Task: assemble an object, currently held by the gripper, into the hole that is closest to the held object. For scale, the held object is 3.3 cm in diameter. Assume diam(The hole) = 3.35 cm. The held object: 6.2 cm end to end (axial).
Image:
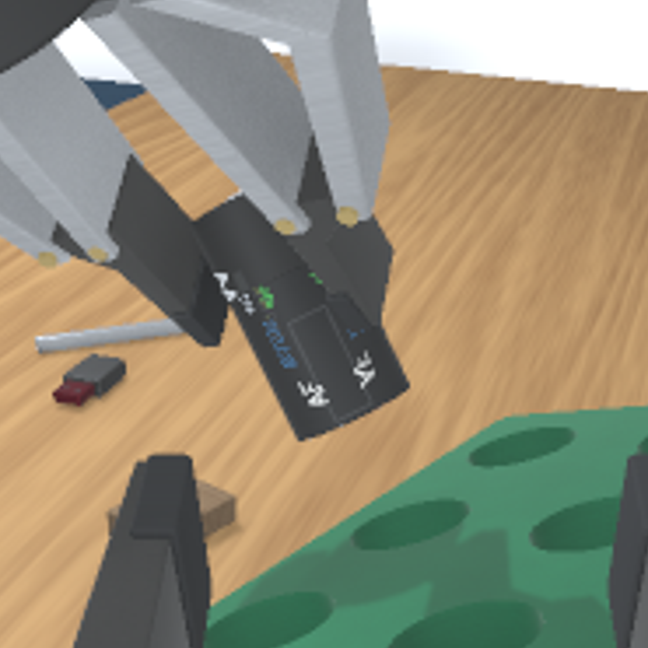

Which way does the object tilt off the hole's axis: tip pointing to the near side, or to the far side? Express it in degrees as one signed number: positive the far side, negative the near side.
-6
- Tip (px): (354, 413)
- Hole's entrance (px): (409, 523)
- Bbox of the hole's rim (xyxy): [349, 499, 470, 549]
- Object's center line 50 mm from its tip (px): (267, 236)
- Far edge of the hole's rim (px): (404, 506)
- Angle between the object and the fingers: 46 deg
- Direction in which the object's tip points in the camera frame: [0.43, 0.88, 0.21]
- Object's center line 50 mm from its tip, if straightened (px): (299, 224)
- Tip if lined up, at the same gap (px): (377, 410)
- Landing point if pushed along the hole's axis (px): (387, 526)
